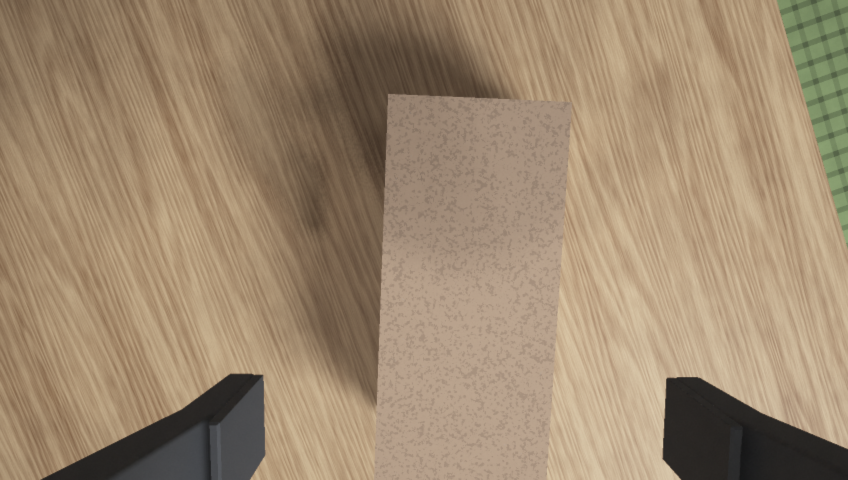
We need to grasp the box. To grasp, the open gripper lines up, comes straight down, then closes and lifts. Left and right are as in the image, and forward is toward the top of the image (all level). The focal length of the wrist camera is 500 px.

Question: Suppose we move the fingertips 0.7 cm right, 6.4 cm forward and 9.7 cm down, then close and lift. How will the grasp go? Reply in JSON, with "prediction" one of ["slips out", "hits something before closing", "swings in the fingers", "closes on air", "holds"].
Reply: {"prediction": "holds"}

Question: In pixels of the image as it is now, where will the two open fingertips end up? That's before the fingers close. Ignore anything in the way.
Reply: (348, 175) and (580, 176)

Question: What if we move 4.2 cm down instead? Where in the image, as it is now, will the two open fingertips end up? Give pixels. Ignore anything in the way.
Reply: (304, 360) and (604, 363)
